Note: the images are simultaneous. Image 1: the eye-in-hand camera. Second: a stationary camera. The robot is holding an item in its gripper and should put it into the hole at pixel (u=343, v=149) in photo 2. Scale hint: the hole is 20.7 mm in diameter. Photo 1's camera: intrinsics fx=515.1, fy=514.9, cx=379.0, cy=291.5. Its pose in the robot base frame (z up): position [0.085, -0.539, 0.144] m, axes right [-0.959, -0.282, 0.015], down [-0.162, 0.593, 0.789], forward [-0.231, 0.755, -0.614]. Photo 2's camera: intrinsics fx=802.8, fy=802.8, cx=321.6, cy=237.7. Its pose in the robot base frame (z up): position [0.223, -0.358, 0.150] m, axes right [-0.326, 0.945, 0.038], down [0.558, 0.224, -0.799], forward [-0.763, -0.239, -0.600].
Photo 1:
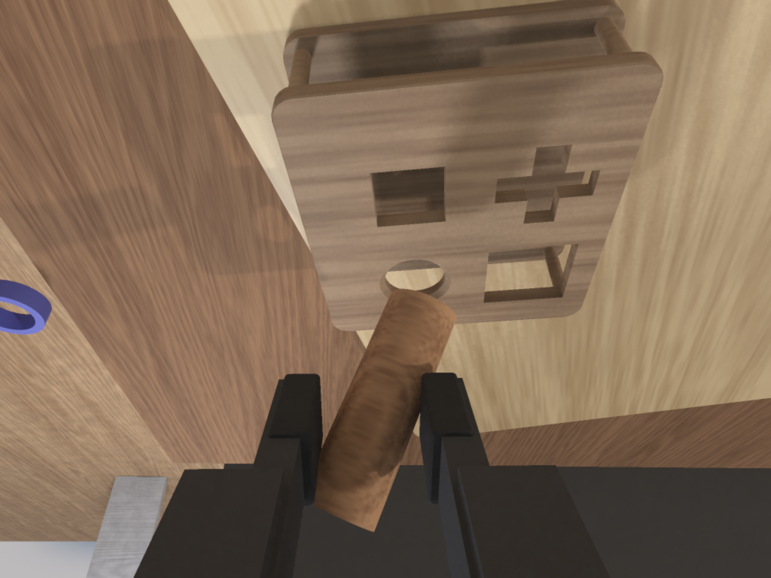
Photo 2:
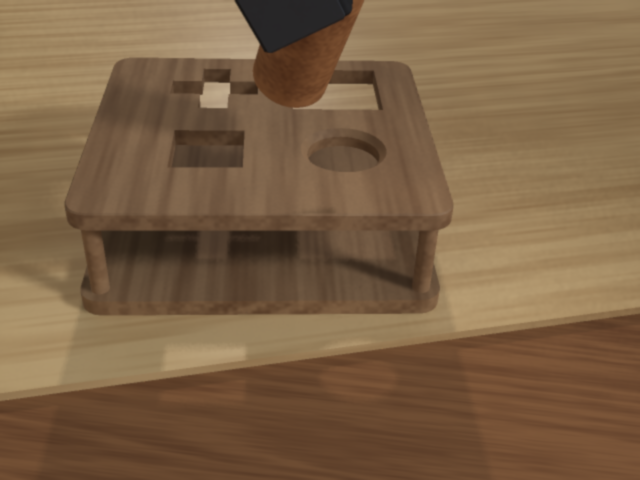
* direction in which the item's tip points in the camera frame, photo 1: [0.39, -0.85, 0.35]
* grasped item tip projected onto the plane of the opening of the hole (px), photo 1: (418, 252)
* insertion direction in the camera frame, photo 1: [-0.02, -0.79, 0.61]
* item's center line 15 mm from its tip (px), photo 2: (303, 39)
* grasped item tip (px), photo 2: (290, 76)

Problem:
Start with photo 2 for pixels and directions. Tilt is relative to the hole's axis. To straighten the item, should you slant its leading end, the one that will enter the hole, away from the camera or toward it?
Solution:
toward

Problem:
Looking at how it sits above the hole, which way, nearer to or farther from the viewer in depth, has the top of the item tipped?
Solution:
Toward the viewer
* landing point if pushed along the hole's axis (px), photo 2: (289, 145)

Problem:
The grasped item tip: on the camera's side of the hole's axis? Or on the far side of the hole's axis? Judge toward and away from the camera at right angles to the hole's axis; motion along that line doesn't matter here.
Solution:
far side
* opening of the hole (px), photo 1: (415, 283)

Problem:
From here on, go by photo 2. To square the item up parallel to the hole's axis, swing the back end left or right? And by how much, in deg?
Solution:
left, 13.4°

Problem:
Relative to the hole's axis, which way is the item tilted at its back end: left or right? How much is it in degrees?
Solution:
right, 13.4°
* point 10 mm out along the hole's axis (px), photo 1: (417, 307)
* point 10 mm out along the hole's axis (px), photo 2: (345, 117)
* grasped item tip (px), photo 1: (423, 307)
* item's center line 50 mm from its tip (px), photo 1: (353, 474)
